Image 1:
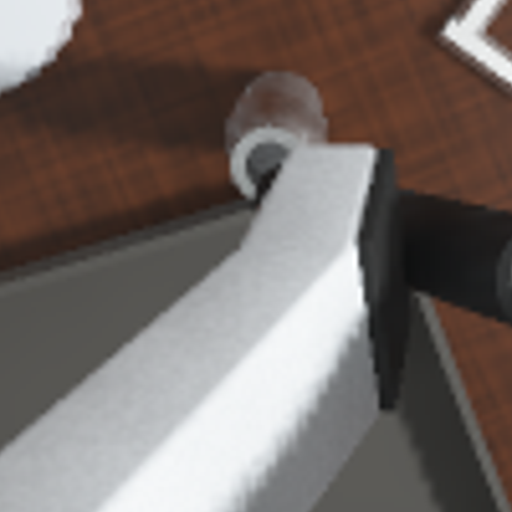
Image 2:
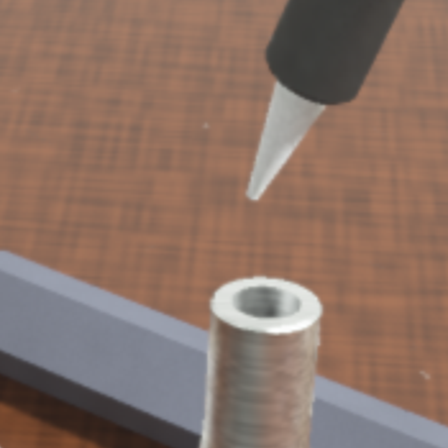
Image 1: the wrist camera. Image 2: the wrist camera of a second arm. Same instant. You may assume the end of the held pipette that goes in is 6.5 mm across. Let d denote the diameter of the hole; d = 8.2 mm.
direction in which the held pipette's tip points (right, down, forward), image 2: [-0.38, 0.67, 0.64]
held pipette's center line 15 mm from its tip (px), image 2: (306, 82)
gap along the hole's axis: 13.6 mm
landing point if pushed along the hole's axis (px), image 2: (244, 304)
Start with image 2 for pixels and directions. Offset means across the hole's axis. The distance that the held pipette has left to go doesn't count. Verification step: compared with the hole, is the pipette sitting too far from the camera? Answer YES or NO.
NO
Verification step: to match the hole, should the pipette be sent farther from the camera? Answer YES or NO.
YES
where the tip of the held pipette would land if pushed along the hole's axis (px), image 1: (258, 177)
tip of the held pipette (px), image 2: (252, 196)
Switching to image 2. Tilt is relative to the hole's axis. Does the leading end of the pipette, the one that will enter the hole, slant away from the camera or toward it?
away
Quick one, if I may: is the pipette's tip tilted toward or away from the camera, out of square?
Away
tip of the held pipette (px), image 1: (255, 190)
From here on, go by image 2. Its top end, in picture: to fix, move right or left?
left
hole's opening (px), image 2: (266, 302)
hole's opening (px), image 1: (269, 166)
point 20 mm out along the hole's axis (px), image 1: (266, 184)
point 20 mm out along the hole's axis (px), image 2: (278, 140)
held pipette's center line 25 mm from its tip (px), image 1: (311, 208)
